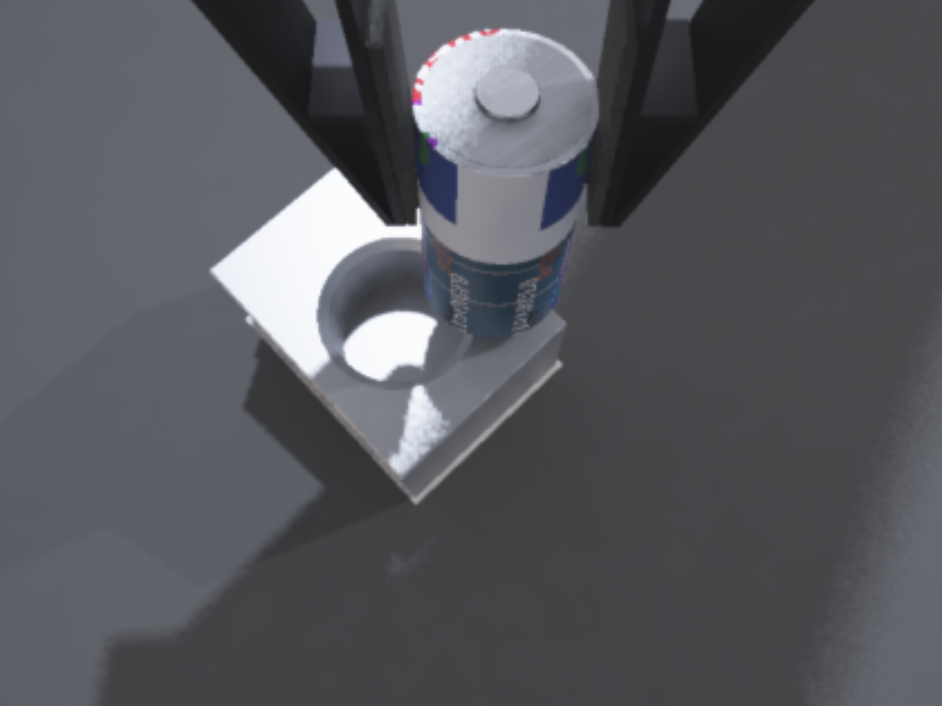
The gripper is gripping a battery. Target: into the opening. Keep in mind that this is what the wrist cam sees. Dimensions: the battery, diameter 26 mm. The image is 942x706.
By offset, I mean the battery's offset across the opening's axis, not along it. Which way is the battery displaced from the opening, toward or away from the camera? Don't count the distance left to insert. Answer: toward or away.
away

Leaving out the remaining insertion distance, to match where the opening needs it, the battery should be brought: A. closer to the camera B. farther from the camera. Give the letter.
A

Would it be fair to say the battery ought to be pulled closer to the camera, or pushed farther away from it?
pulled

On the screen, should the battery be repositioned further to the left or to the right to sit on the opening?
It should be repositioned further to the left.

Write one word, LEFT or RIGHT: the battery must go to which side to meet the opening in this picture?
LEFT

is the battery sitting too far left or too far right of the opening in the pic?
too far right

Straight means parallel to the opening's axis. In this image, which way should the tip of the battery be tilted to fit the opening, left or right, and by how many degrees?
Right, 4 degrees

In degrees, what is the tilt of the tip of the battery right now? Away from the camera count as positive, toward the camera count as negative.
-9°

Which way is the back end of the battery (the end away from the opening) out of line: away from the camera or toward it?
Away from the camera

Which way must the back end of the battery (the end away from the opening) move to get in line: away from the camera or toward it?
Toward it
